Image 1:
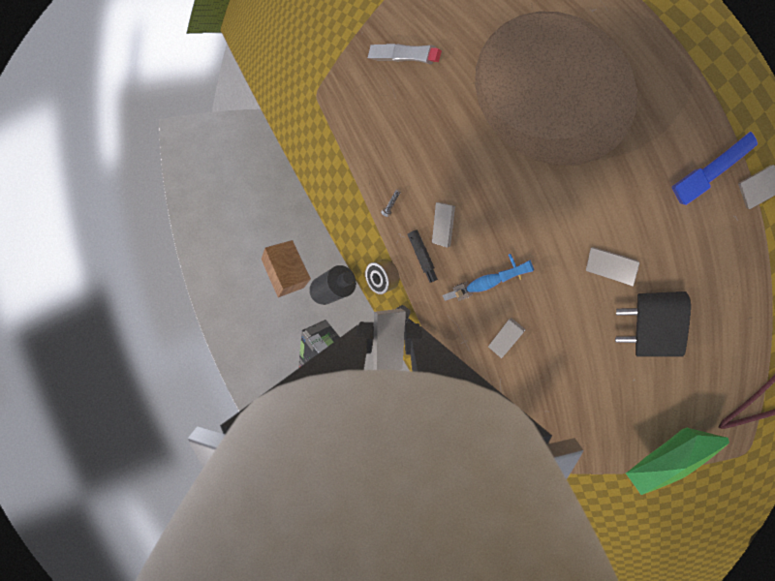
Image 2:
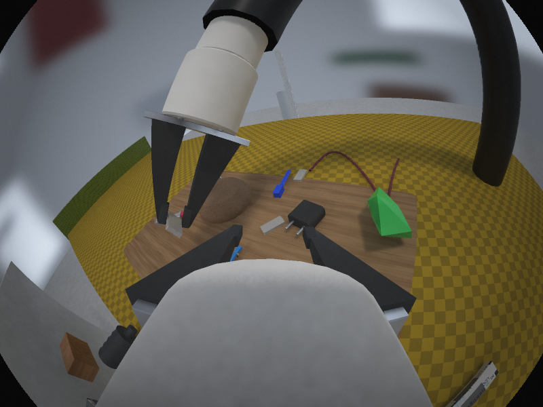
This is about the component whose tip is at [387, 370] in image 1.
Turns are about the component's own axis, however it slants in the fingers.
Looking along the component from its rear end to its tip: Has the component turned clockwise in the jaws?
No
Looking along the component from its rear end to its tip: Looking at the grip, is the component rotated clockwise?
No
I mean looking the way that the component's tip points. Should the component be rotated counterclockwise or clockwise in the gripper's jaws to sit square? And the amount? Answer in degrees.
26° clockwise
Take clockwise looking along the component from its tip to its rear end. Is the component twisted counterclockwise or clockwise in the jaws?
Clockwise
